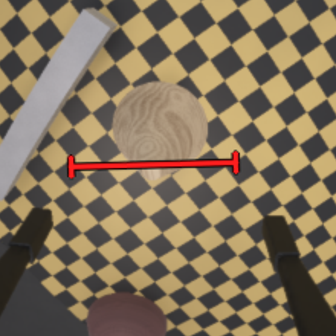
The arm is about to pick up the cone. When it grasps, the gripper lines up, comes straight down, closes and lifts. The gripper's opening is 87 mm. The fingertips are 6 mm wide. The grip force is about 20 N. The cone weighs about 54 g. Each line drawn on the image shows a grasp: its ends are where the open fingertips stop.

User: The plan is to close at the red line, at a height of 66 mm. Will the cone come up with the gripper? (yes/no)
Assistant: yes
